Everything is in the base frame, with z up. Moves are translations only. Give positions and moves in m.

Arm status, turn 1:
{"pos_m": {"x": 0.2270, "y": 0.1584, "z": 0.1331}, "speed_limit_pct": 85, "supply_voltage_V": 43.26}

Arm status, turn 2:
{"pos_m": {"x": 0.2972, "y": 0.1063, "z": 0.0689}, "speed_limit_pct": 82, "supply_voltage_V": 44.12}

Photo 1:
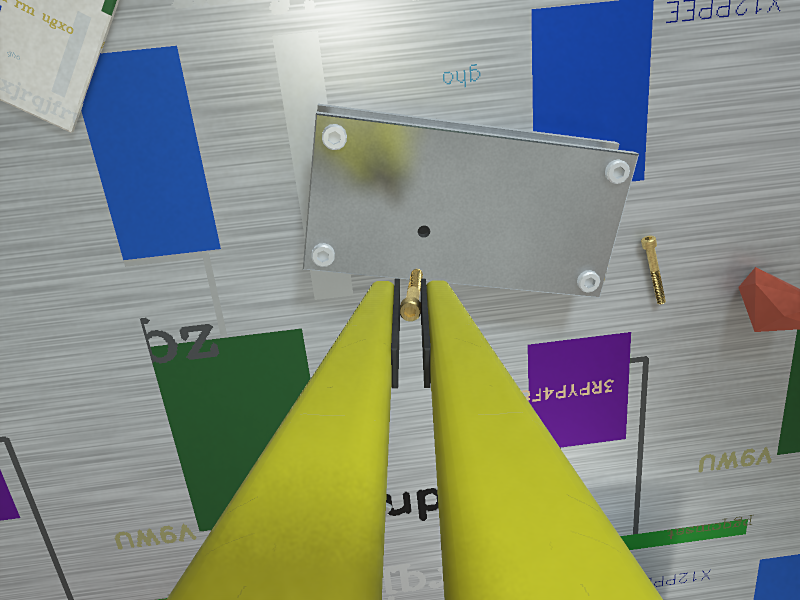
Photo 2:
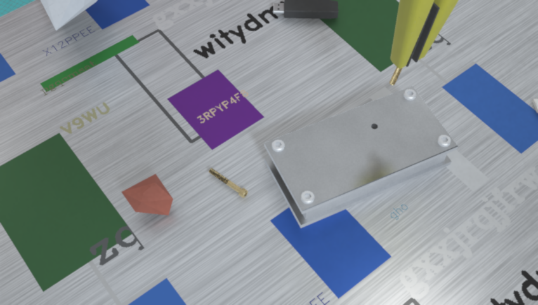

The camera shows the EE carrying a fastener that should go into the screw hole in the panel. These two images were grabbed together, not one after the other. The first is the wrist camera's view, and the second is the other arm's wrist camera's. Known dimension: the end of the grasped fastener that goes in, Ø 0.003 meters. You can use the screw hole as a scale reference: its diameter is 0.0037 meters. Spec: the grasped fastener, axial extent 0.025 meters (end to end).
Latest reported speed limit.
82%
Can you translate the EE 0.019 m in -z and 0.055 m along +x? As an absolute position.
{"x": 0.3522, "y": 0.1063, "z": 0.0499}
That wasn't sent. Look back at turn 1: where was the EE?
{"x": 0.2270, "y": 0.1584, "z": 0.1331}
